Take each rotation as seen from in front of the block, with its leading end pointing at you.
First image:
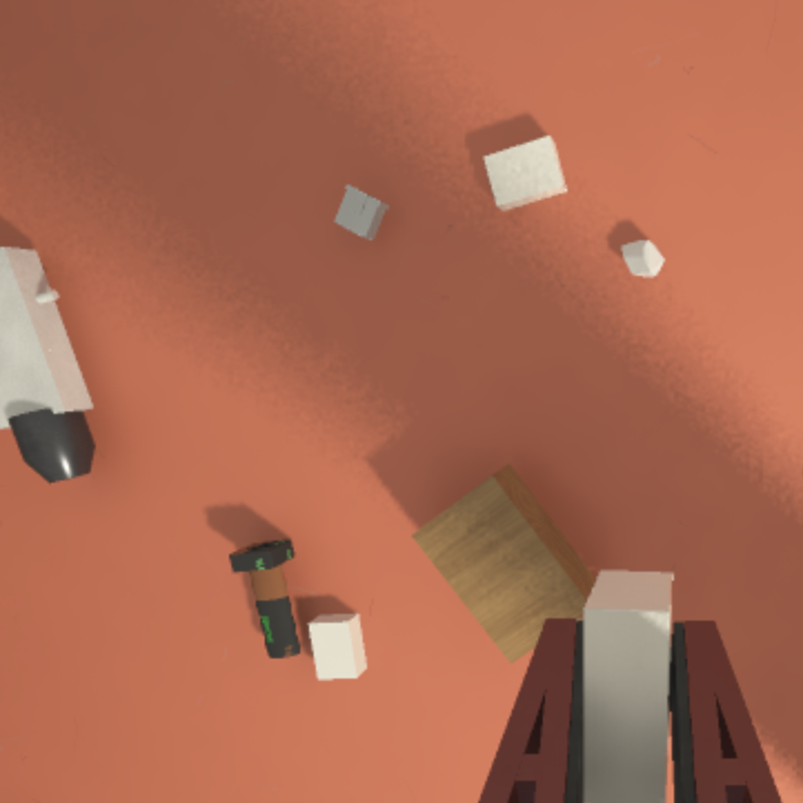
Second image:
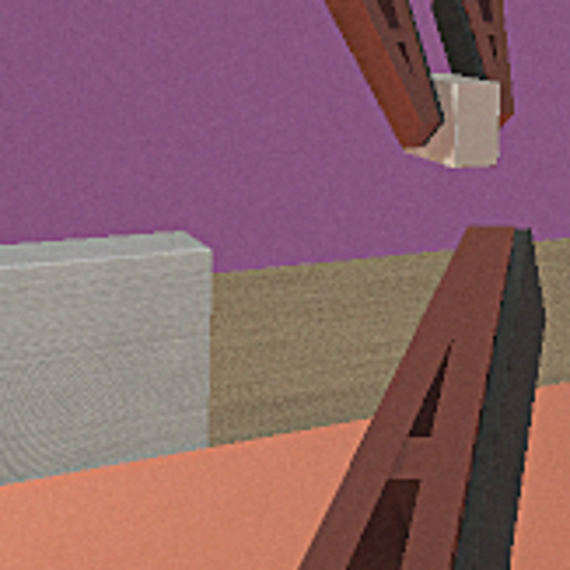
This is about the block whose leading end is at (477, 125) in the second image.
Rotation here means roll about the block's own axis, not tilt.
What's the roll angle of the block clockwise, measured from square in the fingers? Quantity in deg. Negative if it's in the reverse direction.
+5
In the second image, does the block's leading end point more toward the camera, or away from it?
toward
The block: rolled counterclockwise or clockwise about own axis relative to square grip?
clockwise
